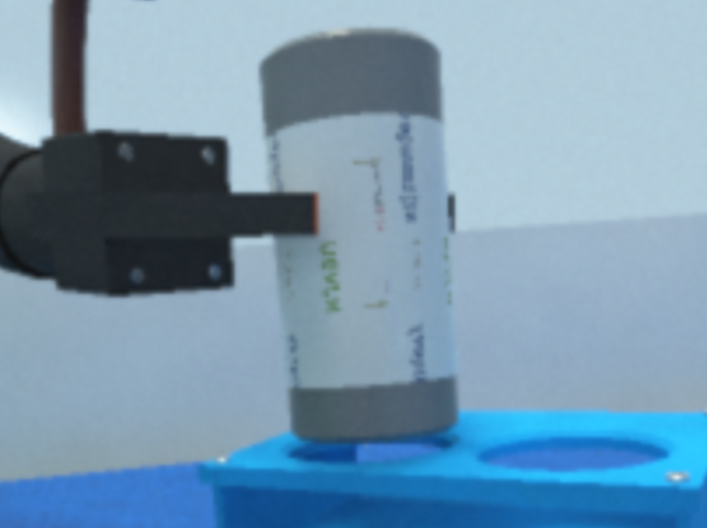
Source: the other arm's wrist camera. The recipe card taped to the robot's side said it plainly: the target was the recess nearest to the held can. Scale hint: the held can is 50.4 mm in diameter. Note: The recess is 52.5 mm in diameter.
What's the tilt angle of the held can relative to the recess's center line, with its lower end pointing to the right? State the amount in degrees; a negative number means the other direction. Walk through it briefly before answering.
Lower end at [375, 432]
50 mm back along its center line: [363, 261]
If it were straight, that would be at [364, 260]
The difference has a component of 0.9 px to the left
At about 3.47 px/mm, that's 0.9 / 3.47 = 0.3 mm
Its top leans asin(0.3 / 50) = 0° that way
Answer: 0

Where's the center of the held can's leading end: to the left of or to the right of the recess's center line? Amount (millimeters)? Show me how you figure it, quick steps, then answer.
Lower end at [375, 432], recess at [369, 442]
Gap along the axis ≈ 5.4 mm
Pushed straight in, it lands at [376, 449]
Its miss has a component of 6.3 px to the right
Scale that way ≈ 3.23 px/mm
Offset = 6.3 / 3.23 = 2.0 mm
Answer: right, 2.0 mm

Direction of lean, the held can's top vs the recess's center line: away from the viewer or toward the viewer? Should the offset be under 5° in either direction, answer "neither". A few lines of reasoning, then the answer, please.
If it were straight, the held can would be seen about 80° from end-on
It's seen about 83° from end-on
Its top leans 83 - 80 = 3° away from the viewer, so its lower end points toward the viewer
Answer: neither

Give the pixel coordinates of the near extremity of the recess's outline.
[370, 460]

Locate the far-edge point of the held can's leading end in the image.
[374, 423]

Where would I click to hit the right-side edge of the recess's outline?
[452, 437]

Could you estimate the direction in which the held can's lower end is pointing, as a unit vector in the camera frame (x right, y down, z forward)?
[0.08, 0.98, 0.19]

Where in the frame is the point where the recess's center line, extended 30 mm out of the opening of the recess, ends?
[363, 347]
